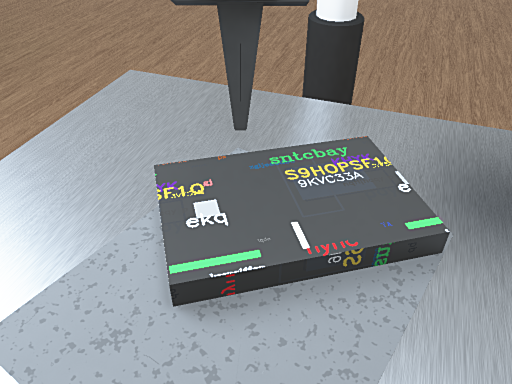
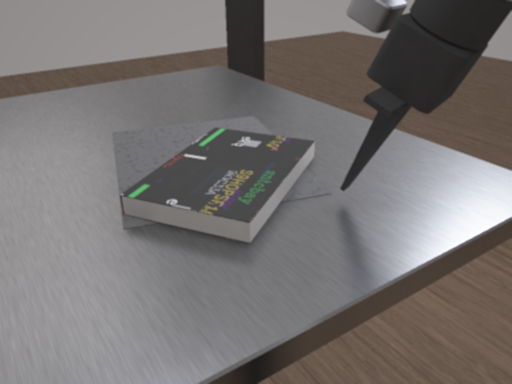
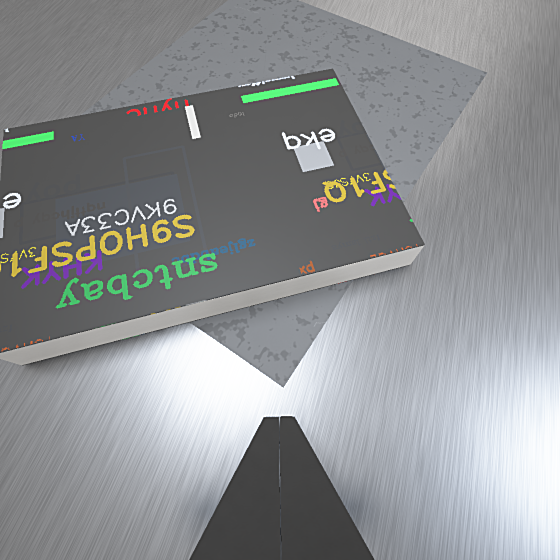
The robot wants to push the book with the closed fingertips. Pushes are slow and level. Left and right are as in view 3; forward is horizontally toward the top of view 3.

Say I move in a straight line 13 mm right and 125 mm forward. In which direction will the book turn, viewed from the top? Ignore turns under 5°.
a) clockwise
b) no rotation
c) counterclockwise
c

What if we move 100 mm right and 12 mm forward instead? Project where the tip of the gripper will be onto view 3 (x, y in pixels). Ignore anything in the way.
(511, 390)

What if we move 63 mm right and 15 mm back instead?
(439, 462)

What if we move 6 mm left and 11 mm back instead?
(265, 450)
